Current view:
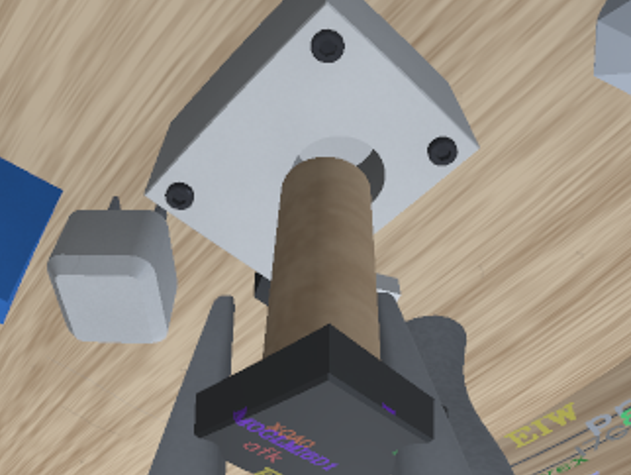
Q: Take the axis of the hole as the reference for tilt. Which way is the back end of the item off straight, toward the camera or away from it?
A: Away from the camera, by 4°.
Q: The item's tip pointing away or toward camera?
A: toward
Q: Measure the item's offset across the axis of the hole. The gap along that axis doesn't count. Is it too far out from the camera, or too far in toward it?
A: Too far in toward the camera, 2 mm.
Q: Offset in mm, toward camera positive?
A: 2 mm
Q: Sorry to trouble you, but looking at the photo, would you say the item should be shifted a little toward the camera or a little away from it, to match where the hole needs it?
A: away
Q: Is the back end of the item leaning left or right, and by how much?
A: Left, 3°
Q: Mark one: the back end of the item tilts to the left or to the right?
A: left
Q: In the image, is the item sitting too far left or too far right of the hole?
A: Left
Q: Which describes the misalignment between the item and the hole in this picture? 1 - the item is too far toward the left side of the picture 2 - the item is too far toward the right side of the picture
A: 1
